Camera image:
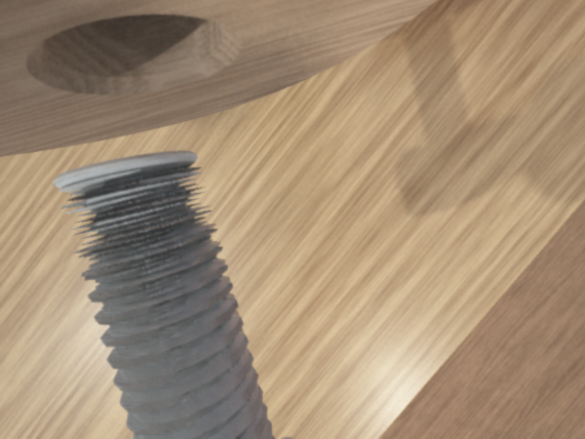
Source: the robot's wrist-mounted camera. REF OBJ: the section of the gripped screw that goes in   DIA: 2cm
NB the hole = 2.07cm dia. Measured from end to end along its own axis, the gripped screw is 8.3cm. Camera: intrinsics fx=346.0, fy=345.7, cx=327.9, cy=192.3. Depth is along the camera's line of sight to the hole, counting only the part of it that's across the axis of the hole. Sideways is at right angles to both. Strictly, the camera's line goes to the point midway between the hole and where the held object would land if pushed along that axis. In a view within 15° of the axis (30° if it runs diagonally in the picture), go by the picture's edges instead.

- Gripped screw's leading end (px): (130, 164)
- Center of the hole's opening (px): (147, 62)
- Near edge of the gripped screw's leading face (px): (124, 157)
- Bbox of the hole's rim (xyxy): [49, 24, 226, 90]
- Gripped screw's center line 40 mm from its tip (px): (200, 406)
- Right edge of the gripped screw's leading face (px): (192, 152)
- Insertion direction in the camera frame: [-0.27, -0.96, -0.08]
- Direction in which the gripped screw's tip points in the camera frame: [-0.23, -0.97, -0.08]
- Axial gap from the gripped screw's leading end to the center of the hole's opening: 11 mm
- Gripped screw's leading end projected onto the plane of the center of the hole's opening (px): (107, 94)

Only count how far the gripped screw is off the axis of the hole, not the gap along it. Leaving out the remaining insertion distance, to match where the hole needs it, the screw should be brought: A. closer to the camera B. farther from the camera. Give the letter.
A

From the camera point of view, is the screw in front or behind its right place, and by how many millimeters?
Behind, 10 mm

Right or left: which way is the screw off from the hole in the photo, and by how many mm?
Left, 6 mm

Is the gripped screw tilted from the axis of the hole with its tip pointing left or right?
Right

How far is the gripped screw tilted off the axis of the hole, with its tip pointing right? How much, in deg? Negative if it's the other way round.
1.9
